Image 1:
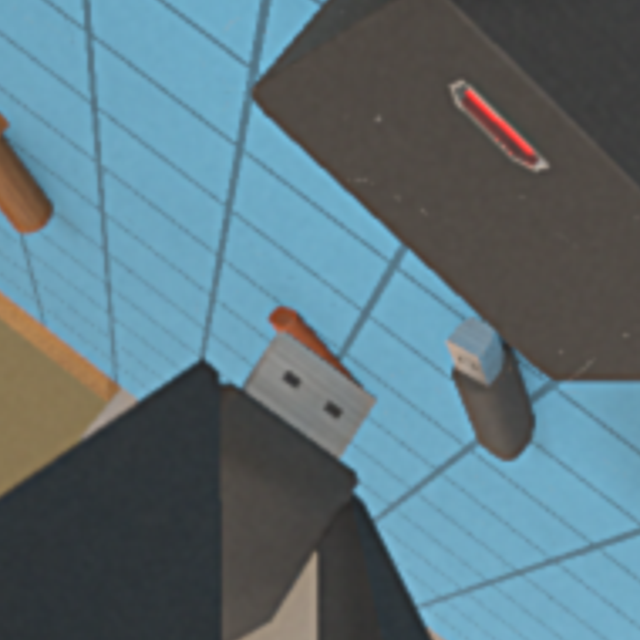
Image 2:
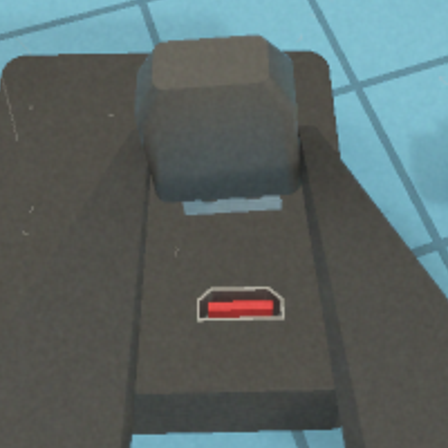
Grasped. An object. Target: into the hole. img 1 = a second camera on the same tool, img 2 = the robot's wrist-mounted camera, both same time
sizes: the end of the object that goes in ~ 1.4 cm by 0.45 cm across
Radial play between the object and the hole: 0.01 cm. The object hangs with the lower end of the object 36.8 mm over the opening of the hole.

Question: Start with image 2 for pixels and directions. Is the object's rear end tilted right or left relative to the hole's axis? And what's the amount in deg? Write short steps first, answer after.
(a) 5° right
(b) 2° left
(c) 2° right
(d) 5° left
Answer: Tip at (233, 198)
30 mm back along its center line: (213, 82)
If it were straight, that would be at (235, 80)
The difference has a component of 22.2 px left
At about 7.92 px/mm, that's 22.2 / 7.92 = 2.8 mm
Its rear end leans asin(2.8 / 30) = 5° that way, so its tip points right
Final answer: d

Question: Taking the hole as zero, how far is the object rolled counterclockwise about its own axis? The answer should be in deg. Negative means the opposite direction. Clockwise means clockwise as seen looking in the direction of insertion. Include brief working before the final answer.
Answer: Across its tip, its midline runs from (185, 201) to (280, 195)
Matched to the hole, that would run from (185, 201) to (280, 195)
So it's rolled about 0°
Final answer: 0
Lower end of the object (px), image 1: (325, 364)
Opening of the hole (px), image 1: (496, 127)
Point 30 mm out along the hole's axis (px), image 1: (350, 311)
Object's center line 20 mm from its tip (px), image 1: (233, 507)
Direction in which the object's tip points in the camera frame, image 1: [0.54, -0.82, 0.21]
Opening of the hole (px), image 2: (240, 303)
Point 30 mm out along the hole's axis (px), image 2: (243, 221)
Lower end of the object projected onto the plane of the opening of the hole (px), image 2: (230, 303)
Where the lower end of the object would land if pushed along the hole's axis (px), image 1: (505, 136)

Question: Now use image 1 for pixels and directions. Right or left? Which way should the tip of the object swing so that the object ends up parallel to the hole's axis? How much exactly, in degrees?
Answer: Right, 5°

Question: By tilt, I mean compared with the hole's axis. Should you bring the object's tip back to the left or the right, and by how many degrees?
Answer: The right, 5°
